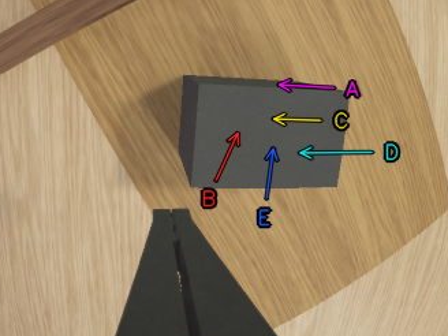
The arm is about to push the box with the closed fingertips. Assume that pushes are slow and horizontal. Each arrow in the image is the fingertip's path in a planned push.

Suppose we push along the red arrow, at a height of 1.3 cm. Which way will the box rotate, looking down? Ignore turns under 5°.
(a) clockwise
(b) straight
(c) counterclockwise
b
